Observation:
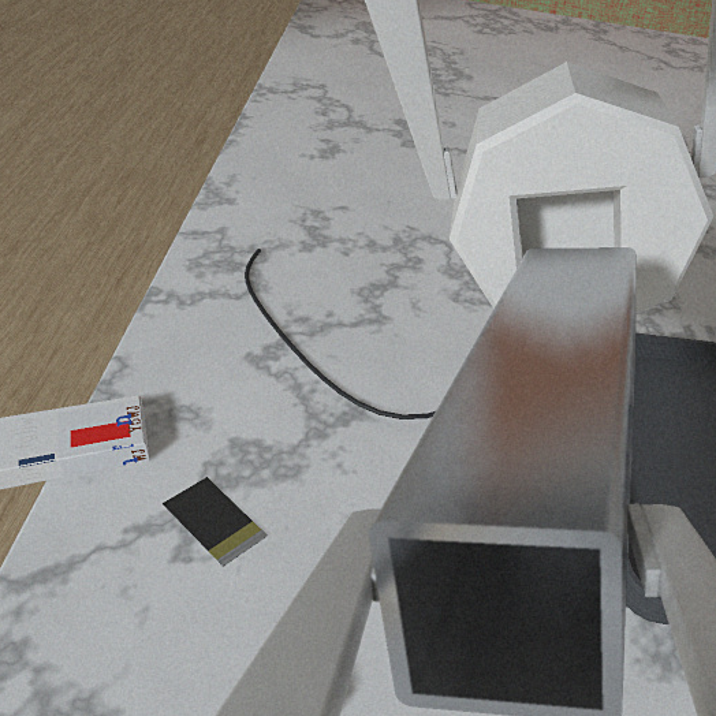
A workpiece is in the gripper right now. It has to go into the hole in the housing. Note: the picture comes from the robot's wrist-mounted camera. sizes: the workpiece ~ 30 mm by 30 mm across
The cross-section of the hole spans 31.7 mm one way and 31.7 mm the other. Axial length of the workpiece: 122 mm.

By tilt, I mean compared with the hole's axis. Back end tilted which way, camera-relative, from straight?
Toward the camera.
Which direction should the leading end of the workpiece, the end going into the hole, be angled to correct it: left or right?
left
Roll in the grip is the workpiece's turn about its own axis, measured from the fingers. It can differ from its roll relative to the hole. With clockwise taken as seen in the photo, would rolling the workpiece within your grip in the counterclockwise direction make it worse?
Yes
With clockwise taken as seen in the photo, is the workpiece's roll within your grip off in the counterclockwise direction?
Yes
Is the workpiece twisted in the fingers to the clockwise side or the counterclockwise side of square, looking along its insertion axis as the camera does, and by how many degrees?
the counterclockwise side, 3 degrees
